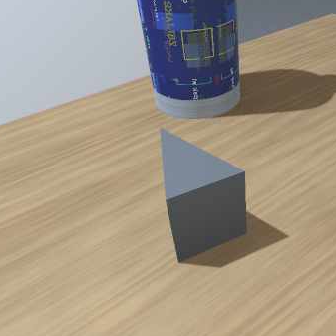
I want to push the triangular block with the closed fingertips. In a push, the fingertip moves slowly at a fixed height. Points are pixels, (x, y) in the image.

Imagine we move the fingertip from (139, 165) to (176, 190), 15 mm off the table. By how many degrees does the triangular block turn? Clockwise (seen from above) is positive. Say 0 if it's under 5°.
32
